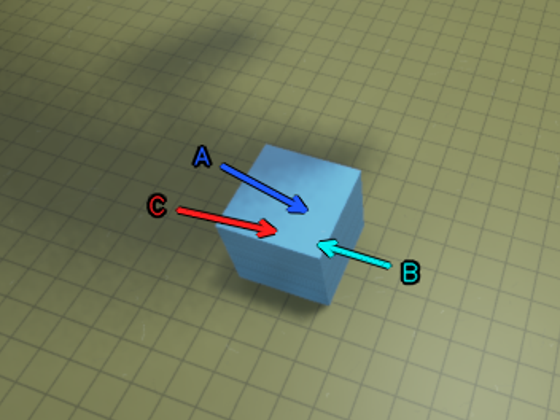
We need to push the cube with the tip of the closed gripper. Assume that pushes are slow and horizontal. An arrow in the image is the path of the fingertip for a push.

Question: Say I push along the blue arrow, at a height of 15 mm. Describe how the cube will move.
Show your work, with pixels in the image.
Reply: The push goes from (222, 166) to (303, 209).
In the image, it goes mostly right.
The center of mass is at (297, 225). Projected to the push's height, it's at (300, 235).
The push's line passes above the center of mass.
Pushing right, above the center of mass, turns it clockwise.
Answer: It slides, and turns clockwise by about 35° (seen from above).
